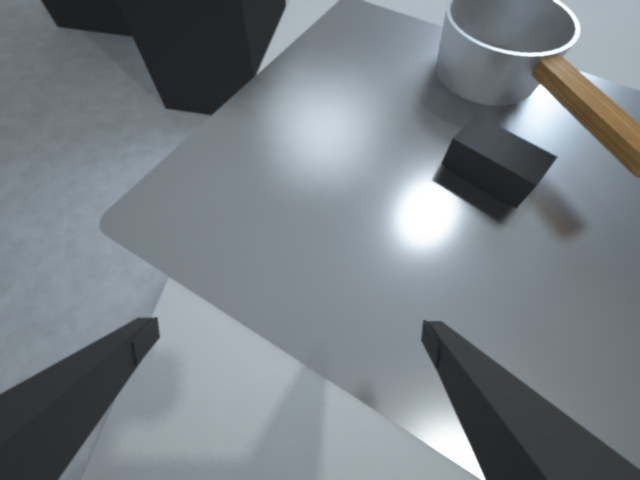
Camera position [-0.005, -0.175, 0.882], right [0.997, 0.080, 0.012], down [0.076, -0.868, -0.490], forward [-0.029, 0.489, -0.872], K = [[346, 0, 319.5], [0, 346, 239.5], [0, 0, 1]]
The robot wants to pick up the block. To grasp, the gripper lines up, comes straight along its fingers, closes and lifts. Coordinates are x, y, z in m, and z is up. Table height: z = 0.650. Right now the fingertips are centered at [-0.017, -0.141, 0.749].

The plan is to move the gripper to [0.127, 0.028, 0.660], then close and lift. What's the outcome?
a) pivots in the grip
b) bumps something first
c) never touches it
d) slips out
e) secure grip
e

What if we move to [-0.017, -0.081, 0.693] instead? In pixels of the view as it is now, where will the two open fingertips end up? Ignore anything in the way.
[225, 254] and [390, 256]

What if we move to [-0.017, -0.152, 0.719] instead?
[178, 370] and [404, 372]
